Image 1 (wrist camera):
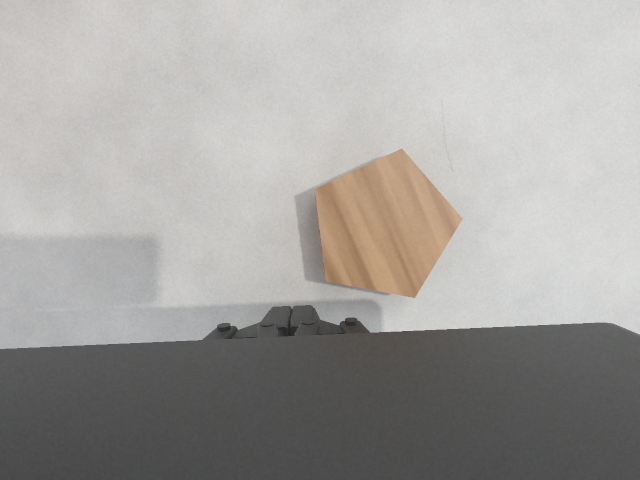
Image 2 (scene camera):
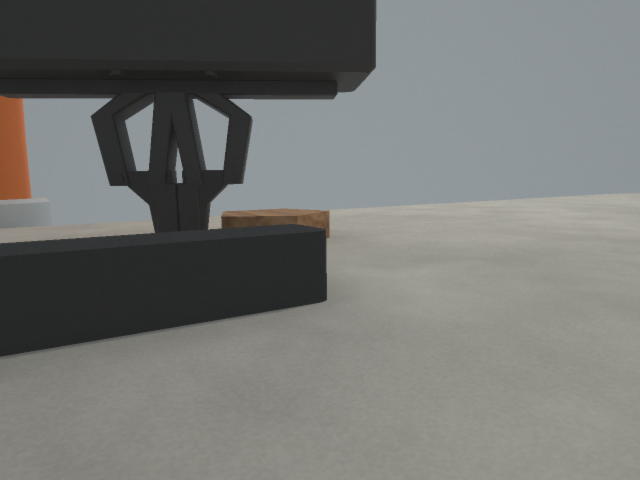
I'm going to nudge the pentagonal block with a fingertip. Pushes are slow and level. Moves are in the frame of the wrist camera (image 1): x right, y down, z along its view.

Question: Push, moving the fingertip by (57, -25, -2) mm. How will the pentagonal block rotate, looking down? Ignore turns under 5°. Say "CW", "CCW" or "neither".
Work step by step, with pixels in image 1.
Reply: The push goes from (292, 322) to (426, 264).
In image 1, it goes mostly right.
The center of mass is at (380, 226).
The push's line passes below the center of mass.
Pushing right, below the center of mass, turns it counterclockwise.
Answer: CCW
